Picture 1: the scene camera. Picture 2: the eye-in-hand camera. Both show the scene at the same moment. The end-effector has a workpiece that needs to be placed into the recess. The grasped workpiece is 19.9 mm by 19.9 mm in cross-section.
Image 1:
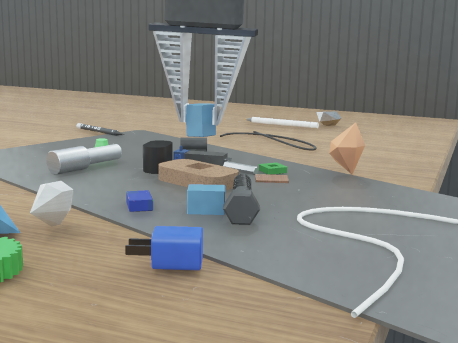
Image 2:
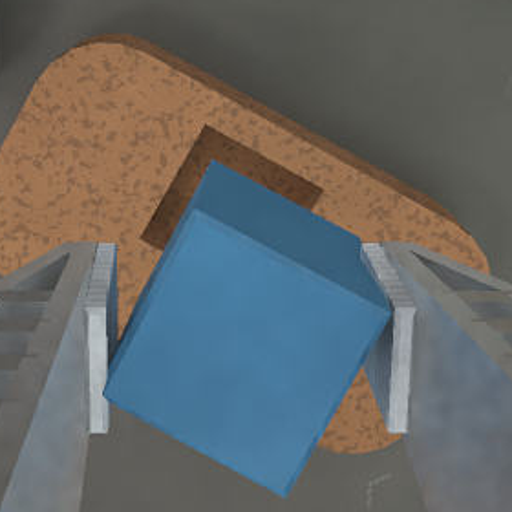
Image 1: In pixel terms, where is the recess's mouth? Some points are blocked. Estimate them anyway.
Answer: [199, 166]
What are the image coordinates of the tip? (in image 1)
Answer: [201, 135]
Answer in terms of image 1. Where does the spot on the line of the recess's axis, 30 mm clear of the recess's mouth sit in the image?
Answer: [199, 135]
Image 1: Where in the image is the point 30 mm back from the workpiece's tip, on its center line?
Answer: [200, 104]
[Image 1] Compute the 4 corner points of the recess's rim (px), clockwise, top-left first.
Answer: [183, 166], [198, 162], [214, 166], [200, 169]
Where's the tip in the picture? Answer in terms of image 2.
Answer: [246, 267]
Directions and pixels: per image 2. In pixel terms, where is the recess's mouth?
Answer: [231, 214]
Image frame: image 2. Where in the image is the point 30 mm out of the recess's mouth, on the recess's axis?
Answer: [237, 286]
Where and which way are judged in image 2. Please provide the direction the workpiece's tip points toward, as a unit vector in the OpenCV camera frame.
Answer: [0.10, -0.09, 0.99]
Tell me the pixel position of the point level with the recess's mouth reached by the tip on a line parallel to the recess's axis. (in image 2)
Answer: [238, 201]
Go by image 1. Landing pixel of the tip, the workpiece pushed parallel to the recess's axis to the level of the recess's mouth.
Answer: [200, 165]
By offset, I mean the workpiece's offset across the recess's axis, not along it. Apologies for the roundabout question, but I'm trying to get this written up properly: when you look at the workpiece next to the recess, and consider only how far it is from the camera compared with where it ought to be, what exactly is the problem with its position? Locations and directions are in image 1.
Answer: It's too far from the camera
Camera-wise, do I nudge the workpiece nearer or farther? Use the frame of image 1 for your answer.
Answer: nearer
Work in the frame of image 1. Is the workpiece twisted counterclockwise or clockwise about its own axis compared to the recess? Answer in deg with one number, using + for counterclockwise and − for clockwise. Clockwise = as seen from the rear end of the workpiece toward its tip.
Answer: +1.8
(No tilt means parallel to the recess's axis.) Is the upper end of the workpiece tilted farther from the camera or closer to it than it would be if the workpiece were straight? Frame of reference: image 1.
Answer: farther
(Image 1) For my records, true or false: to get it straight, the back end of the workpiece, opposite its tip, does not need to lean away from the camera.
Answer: True
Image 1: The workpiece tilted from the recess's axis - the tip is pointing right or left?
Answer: right
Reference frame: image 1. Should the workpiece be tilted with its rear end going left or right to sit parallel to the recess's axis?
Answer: right
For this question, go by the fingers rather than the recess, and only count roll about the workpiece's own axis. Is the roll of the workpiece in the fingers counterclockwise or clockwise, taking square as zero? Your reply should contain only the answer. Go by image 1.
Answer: clockwise
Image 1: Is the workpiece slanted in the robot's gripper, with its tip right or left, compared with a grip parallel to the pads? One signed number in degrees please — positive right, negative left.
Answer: +5.5
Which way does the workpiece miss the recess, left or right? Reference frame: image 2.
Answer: right
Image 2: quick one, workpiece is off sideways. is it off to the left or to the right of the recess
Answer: to the right
